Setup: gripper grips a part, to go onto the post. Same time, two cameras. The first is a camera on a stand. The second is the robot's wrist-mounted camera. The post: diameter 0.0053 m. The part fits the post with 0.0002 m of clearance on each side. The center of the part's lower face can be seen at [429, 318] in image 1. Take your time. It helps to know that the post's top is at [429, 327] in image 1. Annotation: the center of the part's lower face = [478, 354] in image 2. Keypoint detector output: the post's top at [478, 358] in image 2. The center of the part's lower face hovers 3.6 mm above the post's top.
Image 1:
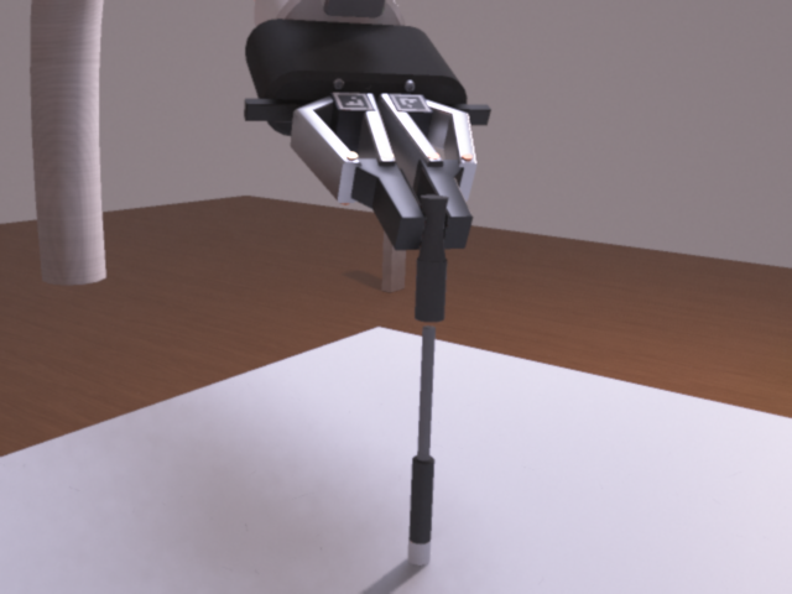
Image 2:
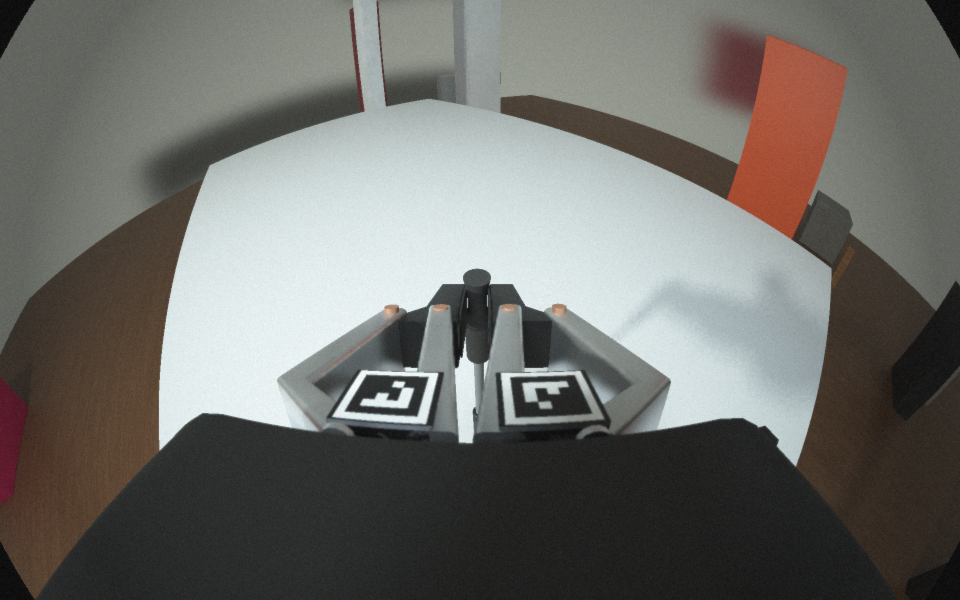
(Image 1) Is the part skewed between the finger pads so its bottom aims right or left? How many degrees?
0°
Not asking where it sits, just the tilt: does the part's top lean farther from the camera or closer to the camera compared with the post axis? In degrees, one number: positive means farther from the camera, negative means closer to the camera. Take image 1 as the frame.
0
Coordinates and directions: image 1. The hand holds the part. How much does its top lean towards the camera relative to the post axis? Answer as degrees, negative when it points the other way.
0
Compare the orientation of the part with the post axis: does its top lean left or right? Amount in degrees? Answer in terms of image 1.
0°
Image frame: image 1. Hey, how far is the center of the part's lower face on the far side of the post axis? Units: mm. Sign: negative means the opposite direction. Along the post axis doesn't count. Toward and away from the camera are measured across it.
0
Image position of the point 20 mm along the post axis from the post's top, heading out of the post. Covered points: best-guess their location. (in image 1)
[431, 278]
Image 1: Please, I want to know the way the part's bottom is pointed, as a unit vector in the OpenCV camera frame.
[-0.03, 0.97, 0.24]
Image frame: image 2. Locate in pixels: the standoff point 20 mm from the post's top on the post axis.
[478, 332]
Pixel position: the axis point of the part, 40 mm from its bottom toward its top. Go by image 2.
[477, 293]
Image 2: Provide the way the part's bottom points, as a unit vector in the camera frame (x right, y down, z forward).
[0.01, 0.73, 0.68]
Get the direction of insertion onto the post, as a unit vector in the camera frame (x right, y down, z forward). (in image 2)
[0.01, 0.73, 0.68]
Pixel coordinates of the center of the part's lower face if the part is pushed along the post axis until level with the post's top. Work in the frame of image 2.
[478, 358]
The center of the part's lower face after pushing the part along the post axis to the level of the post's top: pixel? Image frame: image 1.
[429, 327]
